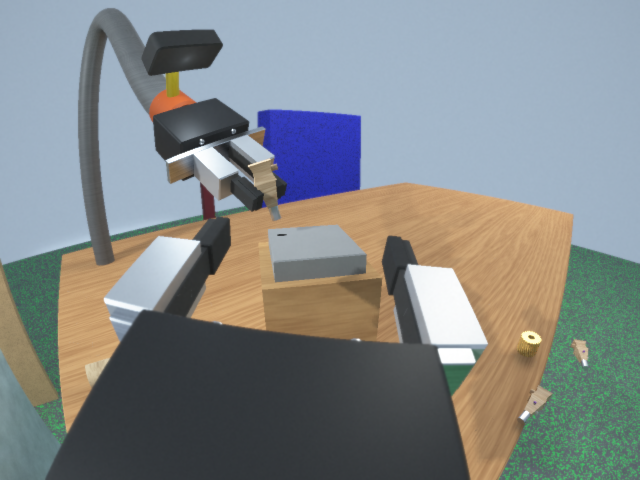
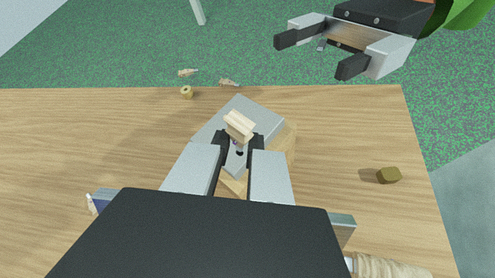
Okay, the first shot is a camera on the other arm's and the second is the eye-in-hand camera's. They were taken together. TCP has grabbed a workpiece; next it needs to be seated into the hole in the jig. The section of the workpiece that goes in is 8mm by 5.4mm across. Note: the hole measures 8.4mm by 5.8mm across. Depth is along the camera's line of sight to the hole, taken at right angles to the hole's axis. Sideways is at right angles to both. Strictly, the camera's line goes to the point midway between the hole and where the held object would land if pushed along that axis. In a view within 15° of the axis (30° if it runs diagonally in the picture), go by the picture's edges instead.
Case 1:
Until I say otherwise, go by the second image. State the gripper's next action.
Swing the workpiece's upper end 8° to the left and 12° further from the camera, pivoting on its lower end. Twist it 3° clockwise, as seen from its upper end. Move the workpiece 1.4 mm to the left and 3.4 mm further from the camera. Then slide it straight in.
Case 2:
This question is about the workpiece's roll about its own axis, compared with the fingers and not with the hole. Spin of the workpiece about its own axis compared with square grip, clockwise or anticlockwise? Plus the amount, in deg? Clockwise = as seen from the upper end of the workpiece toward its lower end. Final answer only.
32° clockwise
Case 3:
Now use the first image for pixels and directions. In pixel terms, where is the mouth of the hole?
(281, 234)
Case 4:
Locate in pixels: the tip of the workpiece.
(276, 219)
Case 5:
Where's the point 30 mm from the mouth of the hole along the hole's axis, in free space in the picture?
(280, 199)
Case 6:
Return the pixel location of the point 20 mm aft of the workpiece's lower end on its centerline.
(269, 196)
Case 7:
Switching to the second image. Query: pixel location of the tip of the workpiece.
(239, 148)
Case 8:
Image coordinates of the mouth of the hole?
(239, 152)
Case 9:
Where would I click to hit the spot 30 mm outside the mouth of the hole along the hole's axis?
(231, 136)
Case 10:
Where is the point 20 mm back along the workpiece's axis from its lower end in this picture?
(239, 139)
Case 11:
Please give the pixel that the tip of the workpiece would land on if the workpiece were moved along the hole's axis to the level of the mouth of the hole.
(242, 154)
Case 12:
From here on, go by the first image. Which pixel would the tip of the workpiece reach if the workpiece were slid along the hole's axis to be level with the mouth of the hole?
(277, 235)
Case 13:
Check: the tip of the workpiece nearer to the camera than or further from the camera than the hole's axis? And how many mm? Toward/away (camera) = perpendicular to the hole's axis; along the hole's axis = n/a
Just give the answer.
0.0 mm
